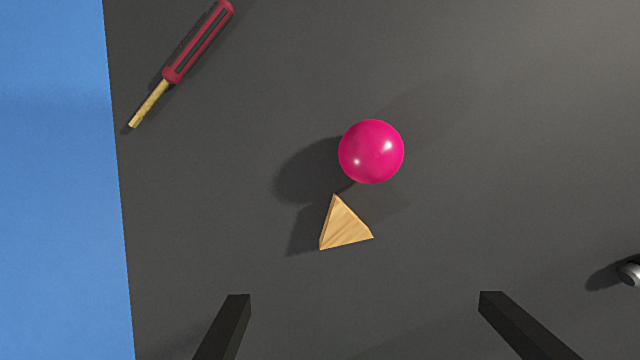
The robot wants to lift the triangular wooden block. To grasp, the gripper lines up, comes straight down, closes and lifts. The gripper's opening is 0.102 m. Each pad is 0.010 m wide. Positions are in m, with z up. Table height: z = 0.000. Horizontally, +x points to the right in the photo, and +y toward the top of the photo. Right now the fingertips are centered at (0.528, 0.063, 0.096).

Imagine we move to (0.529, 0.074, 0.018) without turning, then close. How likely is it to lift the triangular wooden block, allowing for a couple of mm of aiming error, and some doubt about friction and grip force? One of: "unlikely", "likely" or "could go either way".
could go either way

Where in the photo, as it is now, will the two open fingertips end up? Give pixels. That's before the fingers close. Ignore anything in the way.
(279, 219) and (414, 218)

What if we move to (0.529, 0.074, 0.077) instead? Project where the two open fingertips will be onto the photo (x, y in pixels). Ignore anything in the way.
(263, 256) and (458, 254)

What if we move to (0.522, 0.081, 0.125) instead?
(209, 307) and (519, 303)
